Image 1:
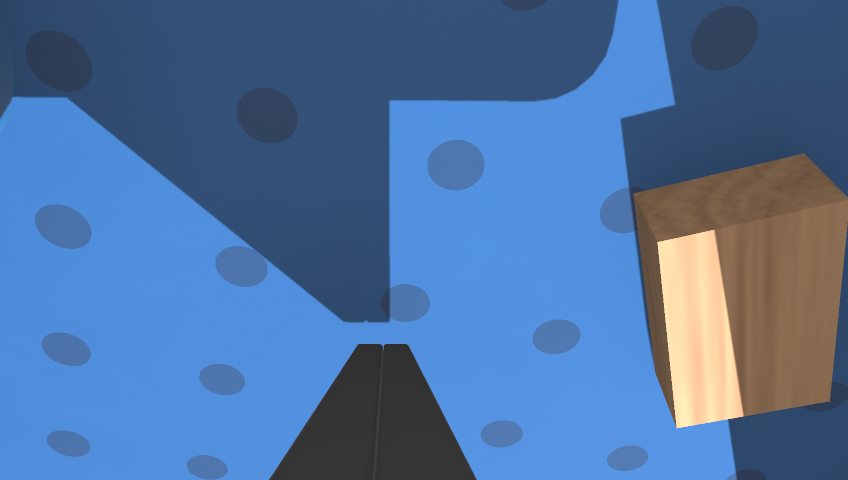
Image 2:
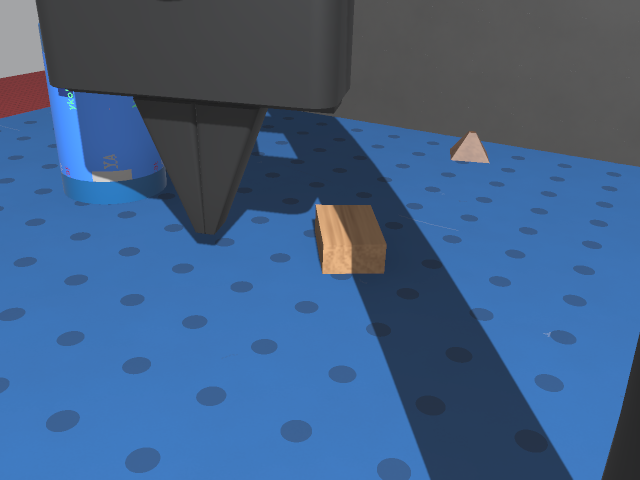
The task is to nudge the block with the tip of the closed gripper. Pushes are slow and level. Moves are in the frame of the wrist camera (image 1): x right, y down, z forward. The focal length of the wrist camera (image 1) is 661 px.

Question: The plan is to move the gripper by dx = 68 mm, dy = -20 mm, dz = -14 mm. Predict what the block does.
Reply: It slides, and turns clockwise by about 20° (seen from above).
